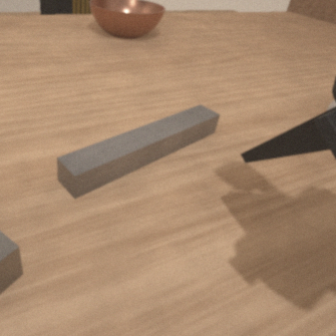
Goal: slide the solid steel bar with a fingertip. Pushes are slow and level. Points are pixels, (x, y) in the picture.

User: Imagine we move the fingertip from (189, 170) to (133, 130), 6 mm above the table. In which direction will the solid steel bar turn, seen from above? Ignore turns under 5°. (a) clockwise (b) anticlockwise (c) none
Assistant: b
